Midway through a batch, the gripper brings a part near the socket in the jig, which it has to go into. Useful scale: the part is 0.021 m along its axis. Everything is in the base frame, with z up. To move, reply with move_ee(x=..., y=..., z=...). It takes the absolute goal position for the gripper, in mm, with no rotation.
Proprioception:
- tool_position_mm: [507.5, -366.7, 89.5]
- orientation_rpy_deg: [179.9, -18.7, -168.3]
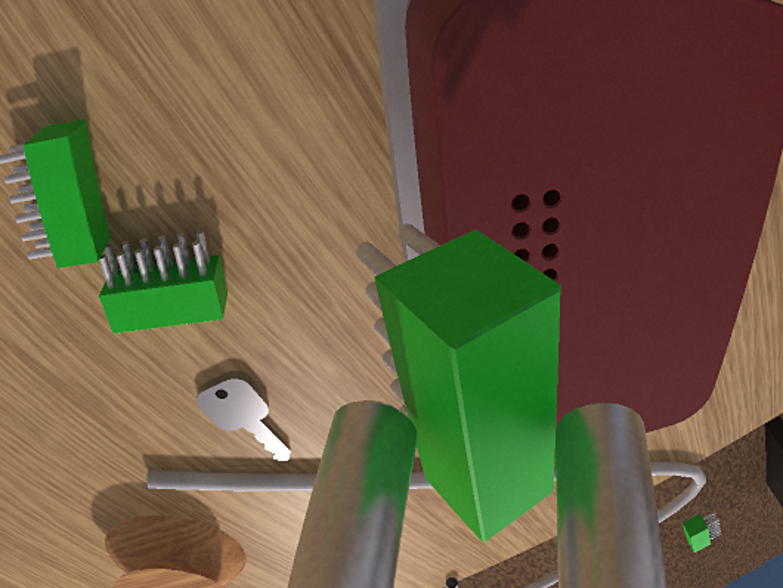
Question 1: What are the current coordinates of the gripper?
[507.5, -366.7, 89.5]

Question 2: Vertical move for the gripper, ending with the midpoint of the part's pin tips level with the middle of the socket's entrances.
move_ee(x=507.5, y=-366.7, z=67.1)
